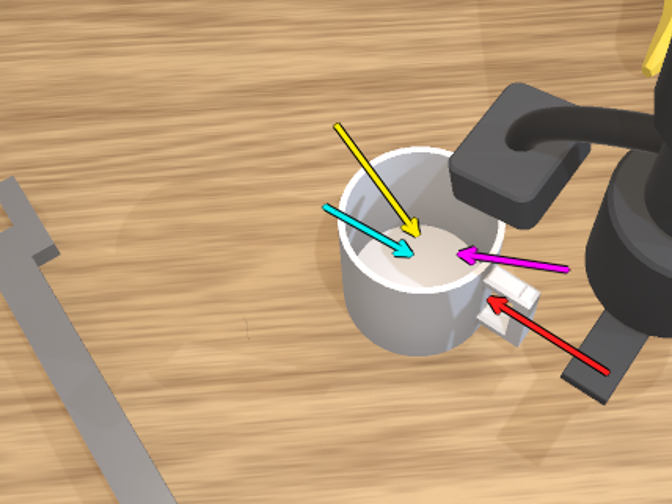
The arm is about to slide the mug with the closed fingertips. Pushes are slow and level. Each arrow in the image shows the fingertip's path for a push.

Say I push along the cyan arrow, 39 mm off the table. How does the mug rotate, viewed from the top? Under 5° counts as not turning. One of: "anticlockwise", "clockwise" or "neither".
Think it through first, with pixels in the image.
The push goes from [325, 207] to [409, 254].
In the image, it goes mostly right.
The center of mass is at [427, 266].
The push's line passes through the center of mass.
Pushing right, through the center of mass, slides it with almost no turn.
Answer: neither
